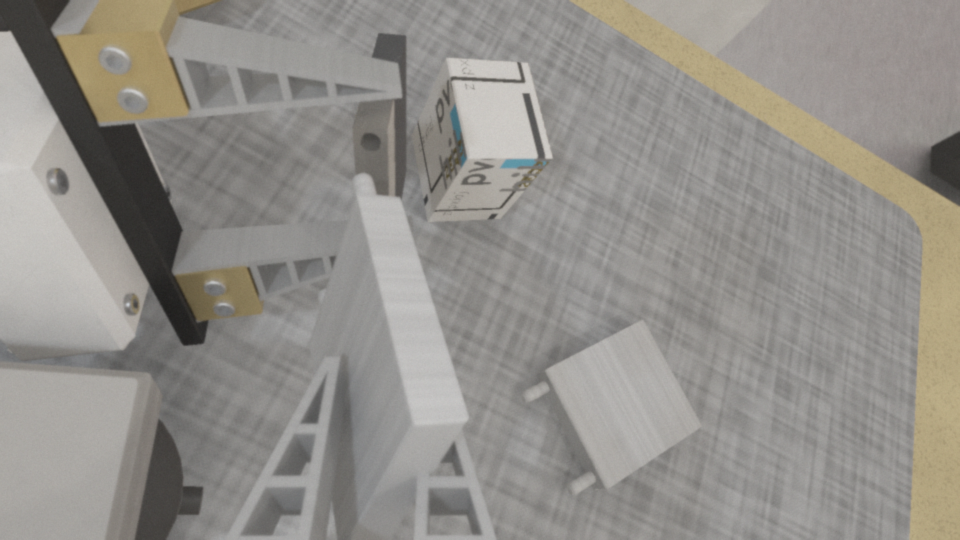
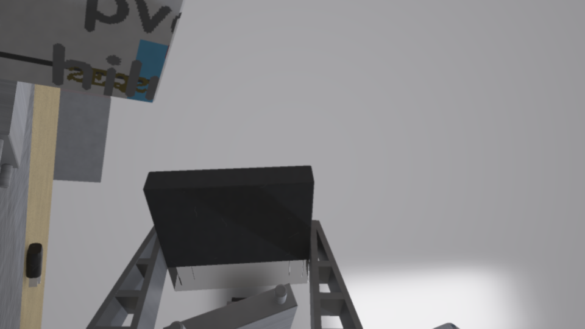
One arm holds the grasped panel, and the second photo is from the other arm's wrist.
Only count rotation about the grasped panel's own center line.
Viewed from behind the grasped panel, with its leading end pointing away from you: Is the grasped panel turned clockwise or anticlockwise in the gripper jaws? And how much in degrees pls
20 degrees clockwise
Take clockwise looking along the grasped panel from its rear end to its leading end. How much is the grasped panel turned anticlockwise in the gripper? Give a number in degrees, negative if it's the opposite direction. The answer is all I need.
-20
